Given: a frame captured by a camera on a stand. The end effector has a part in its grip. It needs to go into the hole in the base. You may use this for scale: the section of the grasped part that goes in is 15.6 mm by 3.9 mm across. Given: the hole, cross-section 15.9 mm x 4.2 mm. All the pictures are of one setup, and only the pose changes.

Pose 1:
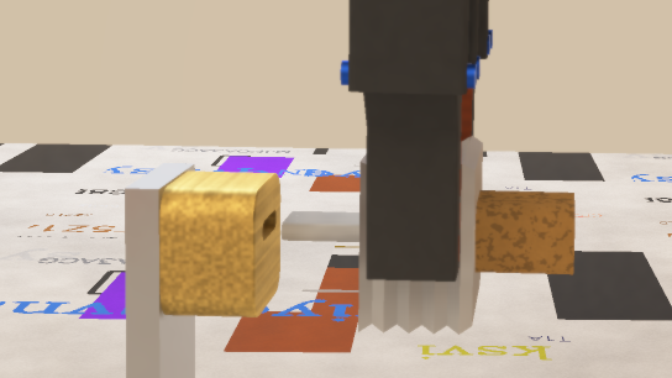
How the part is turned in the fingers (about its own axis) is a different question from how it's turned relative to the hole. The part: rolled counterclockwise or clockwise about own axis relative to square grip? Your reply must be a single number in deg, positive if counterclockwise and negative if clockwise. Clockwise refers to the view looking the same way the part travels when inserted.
0
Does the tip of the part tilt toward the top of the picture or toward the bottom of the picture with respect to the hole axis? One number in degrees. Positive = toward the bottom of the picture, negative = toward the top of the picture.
0
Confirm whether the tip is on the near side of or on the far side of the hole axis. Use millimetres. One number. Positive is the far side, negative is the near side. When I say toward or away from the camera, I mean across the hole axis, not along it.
0.0

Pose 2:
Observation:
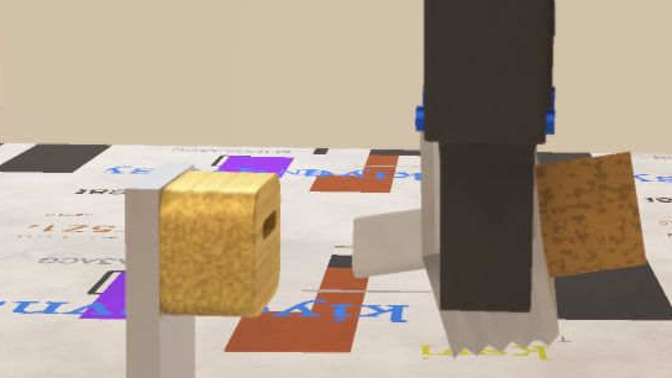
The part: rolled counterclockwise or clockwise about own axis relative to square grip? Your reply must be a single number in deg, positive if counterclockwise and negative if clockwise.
29
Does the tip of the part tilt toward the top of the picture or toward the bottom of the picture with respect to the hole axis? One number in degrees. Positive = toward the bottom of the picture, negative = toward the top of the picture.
10

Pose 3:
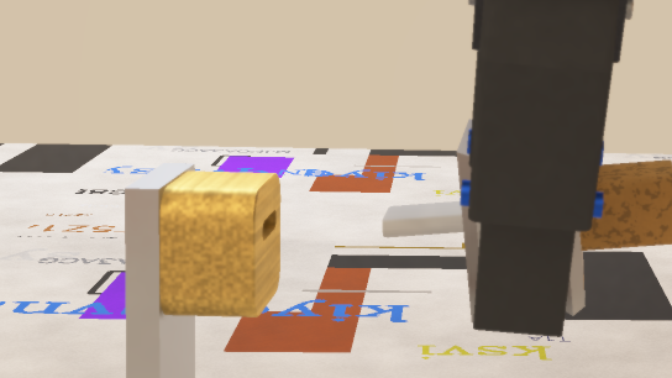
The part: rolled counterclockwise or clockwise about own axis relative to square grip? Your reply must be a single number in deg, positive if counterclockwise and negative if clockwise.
-25
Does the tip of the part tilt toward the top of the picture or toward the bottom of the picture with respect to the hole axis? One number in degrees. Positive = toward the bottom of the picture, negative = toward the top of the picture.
6
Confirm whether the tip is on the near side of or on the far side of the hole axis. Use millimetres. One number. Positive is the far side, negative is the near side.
-3.9

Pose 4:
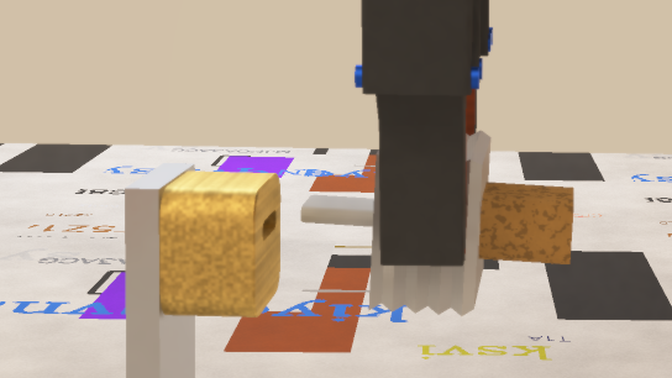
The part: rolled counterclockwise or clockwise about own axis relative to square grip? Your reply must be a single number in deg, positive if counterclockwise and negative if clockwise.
0
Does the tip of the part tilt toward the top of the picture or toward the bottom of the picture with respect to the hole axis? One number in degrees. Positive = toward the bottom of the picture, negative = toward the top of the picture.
-2
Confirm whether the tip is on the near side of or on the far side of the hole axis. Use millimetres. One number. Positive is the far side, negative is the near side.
24.5

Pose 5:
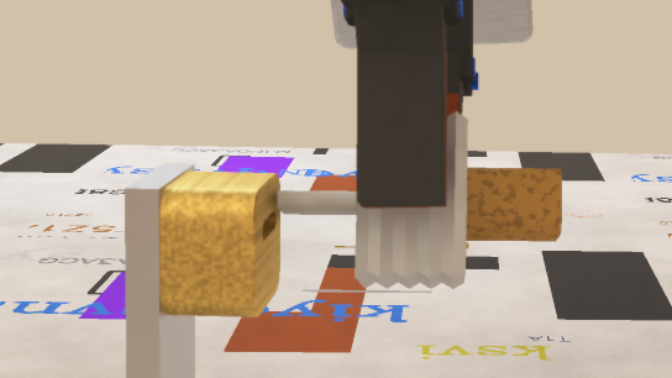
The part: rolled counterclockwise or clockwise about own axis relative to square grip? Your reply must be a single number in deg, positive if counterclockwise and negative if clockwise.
2
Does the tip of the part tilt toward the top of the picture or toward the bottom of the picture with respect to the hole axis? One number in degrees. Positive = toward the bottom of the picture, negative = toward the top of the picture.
1
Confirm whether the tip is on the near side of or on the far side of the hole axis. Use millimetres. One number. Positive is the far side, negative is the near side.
9.6

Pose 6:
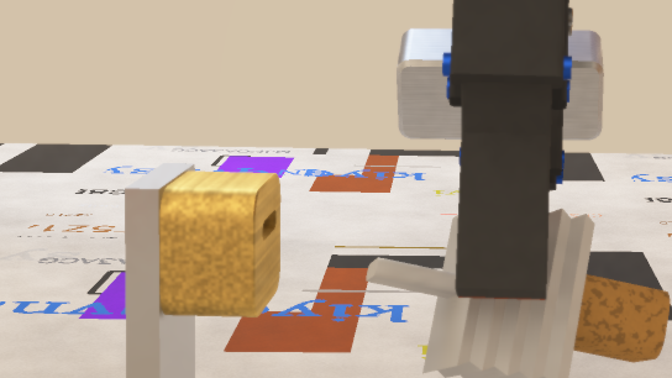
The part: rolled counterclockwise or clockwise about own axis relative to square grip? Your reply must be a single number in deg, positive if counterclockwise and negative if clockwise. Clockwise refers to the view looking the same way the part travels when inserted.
2
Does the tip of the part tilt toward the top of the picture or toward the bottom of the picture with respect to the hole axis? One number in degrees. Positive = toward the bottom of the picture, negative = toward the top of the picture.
-10
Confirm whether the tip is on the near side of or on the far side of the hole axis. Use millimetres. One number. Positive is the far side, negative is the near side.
-8.9

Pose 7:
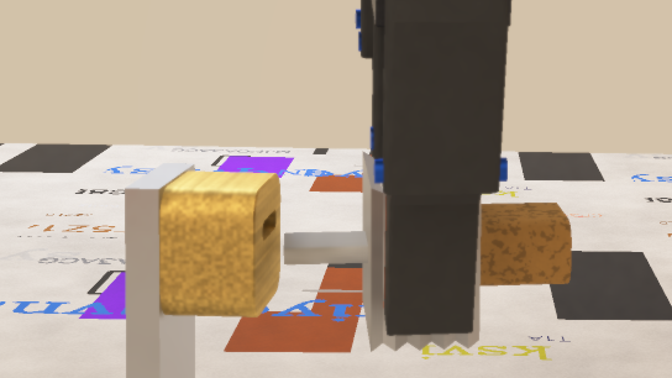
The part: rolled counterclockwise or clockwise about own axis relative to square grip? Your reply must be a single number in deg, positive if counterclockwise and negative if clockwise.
-13
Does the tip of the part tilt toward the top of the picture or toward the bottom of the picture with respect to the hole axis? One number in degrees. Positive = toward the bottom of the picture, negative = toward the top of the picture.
3
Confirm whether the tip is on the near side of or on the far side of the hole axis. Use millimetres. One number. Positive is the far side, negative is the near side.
5.5

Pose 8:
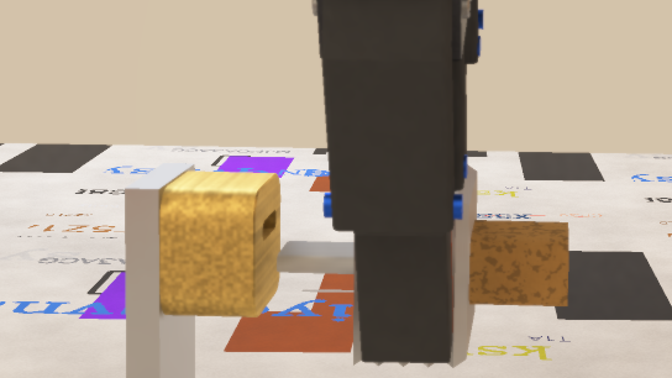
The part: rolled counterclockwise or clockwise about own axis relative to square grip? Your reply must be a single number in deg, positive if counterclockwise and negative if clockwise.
-18
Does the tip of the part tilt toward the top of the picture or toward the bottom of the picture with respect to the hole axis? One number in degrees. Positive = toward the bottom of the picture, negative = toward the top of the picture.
0
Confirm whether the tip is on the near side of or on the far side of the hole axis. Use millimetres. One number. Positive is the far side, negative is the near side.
2.0
